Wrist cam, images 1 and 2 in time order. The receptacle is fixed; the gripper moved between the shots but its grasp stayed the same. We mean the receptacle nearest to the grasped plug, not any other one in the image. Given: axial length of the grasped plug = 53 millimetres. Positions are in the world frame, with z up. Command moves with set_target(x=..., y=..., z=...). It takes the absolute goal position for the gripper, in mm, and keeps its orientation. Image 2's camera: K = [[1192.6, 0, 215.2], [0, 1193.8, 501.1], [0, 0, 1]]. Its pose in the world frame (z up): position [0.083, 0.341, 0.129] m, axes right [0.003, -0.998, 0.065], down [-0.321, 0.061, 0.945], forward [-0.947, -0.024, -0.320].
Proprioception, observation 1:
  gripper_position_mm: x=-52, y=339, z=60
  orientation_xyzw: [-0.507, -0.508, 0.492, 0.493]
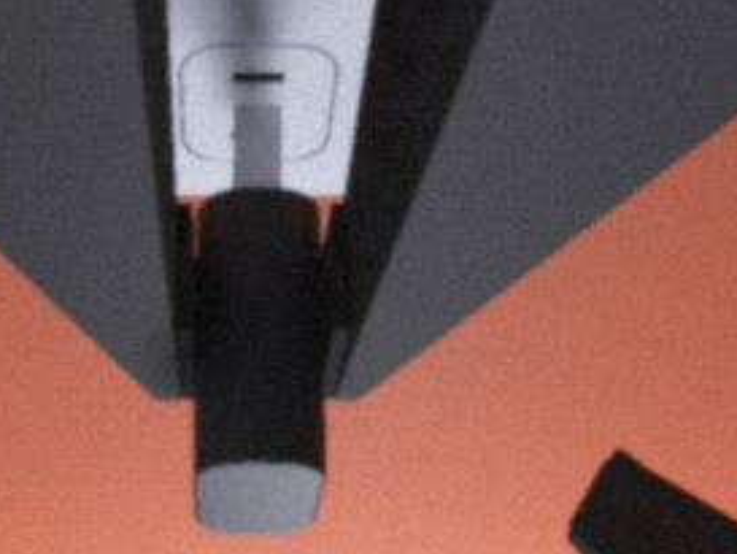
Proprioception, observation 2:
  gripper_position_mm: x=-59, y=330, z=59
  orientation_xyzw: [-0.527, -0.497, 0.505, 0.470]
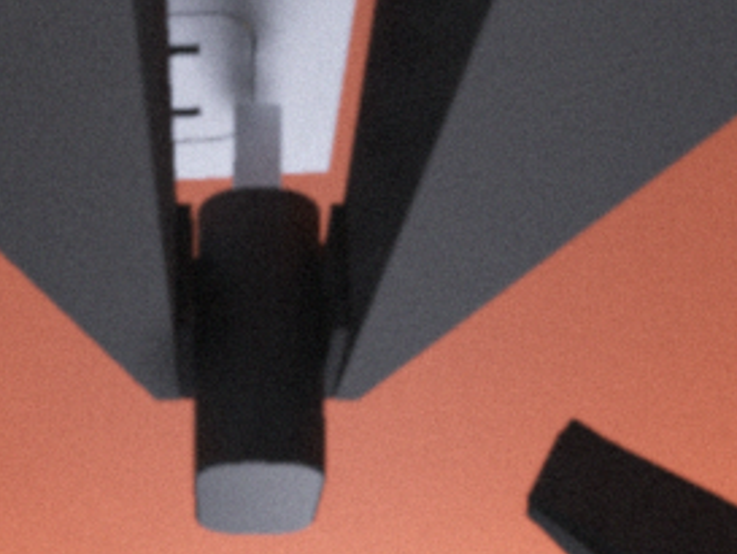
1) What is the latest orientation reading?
[-0.527, -0.497, 0.505, 0.470]
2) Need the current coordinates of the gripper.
x=-59, y=330, z=59
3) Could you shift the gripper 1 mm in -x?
set_target(x=-60, y=330, z=59)
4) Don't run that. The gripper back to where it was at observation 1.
set_target(x=-52, y=339, z=60)
